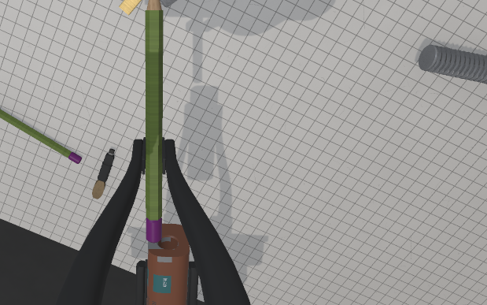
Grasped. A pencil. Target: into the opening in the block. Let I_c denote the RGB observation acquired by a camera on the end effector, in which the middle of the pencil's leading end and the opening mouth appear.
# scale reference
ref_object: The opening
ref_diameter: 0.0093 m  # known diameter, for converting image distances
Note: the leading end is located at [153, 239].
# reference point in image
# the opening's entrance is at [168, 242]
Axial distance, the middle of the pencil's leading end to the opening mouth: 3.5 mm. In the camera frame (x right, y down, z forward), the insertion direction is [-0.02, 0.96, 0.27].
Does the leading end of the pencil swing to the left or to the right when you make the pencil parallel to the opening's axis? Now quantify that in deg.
1.3 deg left
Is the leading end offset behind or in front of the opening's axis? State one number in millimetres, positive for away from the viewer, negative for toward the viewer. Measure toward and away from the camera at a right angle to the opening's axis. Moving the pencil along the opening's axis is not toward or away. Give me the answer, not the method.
-4
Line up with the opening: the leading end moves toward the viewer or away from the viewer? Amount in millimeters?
4 mm away
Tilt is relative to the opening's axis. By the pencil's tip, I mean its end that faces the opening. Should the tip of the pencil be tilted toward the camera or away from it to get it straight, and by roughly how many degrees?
Away from the camera, 3.8°
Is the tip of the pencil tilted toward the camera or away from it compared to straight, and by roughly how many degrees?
Toward the camera, 3.8°
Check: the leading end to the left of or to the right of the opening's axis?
left
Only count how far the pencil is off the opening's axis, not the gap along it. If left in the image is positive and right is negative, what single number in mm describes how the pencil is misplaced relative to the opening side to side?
+6 mm
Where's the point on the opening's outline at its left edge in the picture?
[157, 241]
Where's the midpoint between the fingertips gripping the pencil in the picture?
[154, 144]
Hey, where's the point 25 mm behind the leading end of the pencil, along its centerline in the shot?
[153, 186]
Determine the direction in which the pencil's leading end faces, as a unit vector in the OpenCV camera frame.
[0.00, 0.98, 0.21]
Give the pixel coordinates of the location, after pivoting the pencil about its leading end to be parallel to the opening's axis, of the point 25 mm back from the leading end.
[155, 188]
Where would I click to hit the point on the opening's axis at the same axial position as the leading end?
[168, 235]
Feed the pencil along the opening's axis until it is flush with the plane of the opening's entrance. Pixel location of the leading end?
[153, 246]
